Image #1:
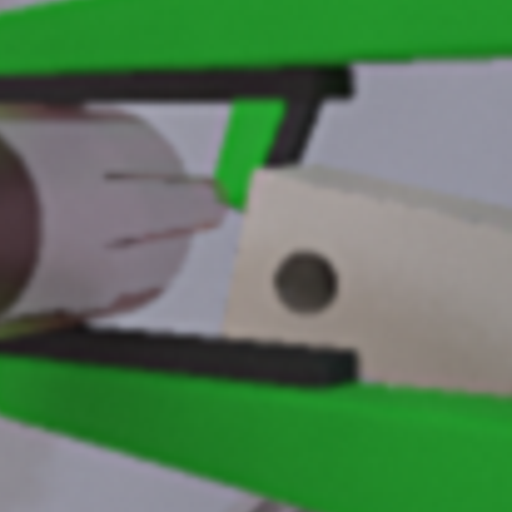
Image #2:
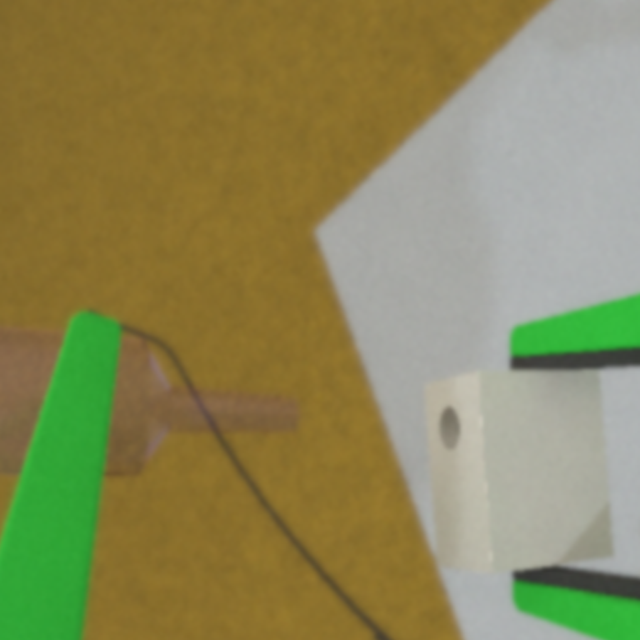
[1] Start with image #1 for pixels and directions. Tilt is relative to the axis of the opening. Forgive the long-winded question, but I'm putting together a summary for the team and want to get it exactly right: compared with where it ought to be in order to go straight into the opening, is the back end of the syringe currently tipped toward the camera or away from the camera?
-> Away
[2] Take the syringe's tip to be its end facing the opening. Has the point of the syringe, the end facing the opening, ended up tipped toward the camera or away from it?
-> Toward the camera
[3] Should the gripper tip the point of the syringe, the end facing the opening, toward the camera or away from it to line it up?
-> Away from it
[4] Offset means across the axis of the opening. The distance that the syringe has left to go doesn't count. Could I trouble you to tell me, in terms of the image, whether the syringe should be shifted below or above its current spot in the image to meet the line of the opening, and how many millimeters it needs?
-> Below, 8 mm
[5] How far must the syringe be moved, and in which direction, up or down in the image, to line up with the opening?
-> 8 mm down
